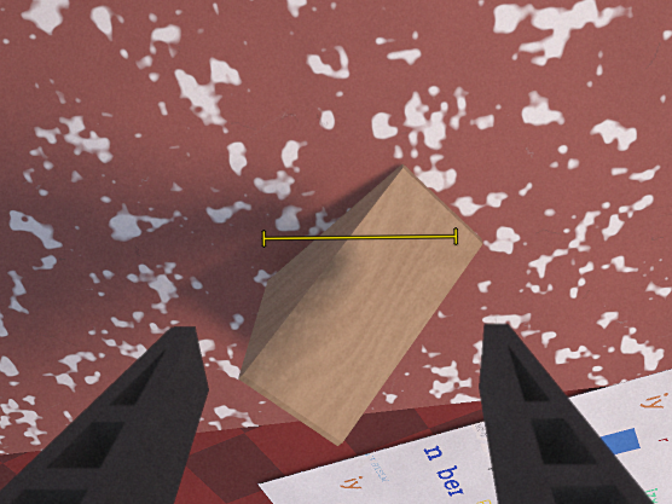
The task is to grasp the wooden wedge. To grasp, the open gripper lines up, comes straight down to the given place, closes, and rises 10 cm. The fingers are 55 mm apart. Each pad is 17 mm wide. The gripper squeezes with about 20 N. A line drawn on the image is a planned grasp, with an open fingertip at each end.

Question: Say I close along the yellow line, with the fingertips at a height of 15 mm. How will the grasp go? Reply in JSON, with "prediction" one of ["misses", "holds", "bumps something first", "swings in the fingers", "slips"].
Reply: {"prediction": "slips"}
